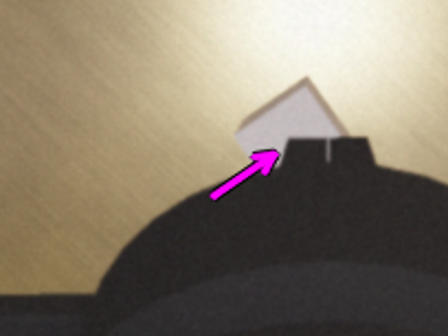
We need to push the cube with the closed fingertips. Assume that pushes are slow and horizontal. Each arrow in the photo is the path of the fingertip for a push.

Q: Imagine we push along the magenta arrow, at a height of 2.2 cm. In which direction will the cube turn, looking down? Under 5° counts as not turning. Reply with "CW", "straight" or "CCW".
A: straight
